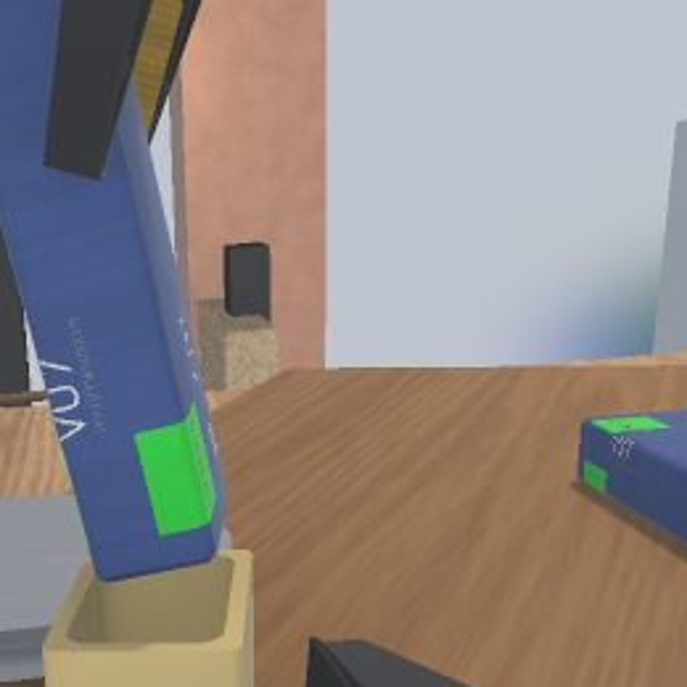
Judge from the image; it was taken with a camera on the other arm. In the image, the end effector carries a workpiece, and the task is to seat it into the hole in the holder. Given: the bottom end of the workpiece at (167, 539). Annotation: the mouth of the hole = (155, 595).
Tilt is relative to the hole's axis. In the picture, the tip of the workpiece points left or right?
right
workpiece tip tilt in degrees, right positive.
11
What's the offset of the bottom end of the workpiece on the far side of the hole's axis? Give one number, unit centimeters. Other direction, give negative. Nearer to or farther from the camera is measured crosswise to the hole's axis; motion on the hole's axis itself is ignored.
0.71
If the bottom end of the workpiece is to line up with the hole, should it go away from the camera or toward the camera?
Toward
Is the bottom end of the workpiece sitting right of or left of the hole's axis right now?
Right
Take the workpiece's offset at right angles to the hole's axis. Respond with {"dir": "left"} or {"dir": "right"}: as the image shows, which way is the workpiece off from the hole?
{"dir": "right"}
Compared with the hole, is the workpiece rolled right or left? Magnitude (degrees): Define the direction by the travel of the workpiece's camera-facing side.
0 deg
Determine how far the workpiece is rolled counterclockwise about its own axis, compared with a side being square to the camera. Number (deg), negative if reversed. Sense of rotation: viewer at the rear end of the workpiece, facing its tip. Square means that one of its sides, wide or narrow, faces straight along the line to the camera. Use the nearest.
-9
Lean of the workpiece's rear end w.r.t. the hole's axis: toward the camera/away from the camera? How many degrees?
Away, 1 deg
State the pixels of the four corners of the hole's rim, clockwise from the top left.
(102, 557), (235, 554), (222, 643), (61, 644)
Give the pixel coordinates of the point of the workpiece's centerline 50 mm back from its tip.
(71, 147)
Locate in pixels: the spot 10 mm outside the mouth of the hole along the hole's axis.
(152, 520)
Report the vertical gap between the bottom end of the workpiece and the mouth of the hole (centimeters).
0.52 cm
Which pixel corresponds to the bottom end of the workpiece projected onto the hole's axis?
(153, 557)
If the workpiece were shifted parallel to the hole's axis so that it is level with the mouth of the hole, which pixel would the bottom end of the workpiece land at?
(169, 576)
